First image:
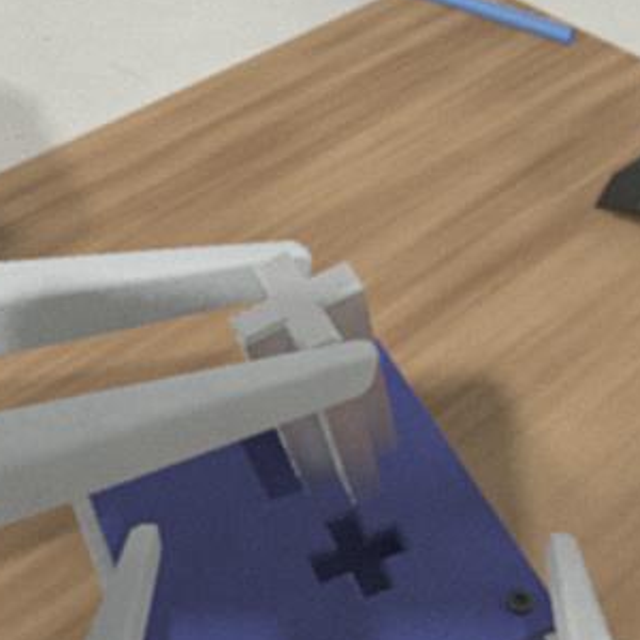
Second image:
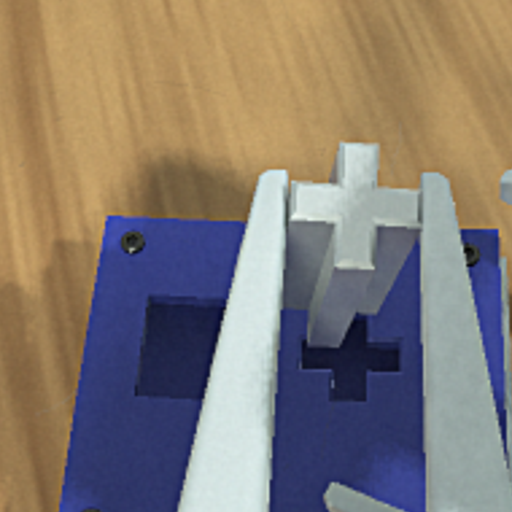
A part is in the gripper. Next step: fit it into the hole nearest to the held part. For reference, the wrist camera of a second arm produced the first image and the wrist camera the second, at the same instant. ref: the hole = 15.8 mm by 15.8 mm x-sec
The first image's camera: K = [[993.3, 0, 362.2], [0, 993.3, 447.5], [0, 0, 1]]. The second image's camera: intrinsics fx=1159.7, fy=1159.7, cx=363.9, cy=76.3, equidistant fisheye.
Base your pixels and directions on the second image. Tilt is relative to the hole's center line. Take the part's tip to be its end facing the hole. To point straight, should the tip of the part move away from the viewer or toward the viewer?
toward
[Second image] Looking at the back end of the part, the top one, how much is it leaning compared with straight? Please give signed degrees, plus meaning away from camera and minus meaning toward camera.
-13.2°
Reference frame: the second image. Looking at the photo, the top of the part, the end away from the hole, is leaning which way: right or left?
right
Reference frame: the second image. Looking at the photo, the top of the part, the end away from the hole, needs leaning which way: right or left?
left
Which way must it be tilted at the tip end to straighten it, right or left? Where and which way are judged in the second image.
right
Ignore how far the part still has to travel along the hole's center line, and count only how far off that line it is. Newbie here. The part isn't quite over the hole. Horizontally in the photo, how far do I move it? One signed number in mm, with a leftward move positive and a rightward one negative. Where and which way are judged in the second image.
-4.0 mm
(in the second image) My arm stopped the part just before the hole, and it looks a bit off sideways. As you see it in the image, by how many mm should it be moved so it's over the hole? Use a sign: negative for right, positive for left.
-4.0 mm
